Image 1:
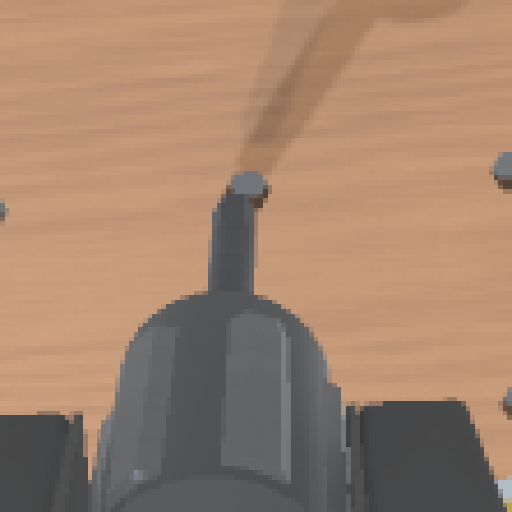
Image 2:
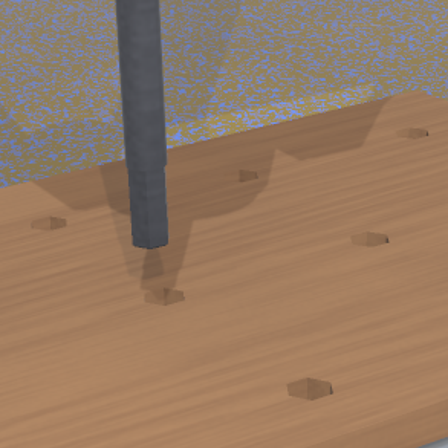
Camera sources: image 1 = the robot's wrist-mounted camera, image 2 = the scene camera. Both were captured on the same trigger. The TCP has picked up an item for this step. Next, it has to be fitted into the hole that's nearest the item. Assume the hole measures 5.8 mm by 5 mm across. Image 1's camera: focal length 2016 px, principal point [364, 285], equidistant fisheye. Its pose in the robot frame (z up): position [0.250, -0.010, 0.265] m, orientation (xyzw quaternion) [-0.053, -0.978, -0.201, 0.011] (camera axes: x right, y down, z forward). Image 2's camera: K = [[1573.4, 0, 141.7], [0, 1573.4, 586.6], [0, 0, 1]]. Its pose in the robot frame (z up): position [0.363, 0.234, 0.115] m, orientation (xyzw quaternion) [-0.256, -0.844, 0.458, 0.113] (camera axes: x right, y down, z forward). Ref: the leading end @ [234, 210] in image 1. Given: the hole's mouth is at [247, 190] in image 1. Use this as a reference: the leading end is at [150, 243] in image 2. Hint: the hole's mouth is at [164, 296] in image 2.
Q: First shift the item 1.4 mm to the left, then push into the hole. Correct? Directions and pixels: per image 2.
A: No. That move goes the wrong way. Turn the item 2.5 deg anticlockwise, as seen from its rear end. Move the item 1.4 mm to the right. Then slide it straight in.
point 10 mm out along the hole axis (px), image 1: [246, 220]
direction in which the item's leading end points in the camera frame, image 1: [-0.04, -0.37, 0.93]
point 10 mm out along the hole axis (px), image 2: [161, 221]
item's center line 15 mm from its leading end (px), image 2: [144, 122]
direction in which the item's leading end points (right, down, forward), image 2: [0.06, 0.84, 0.54]
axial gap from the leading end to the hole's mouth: 7.4 mm
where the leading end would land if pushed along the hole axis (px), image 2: [153, 298]
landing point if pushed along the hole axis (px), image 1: [235, 188]
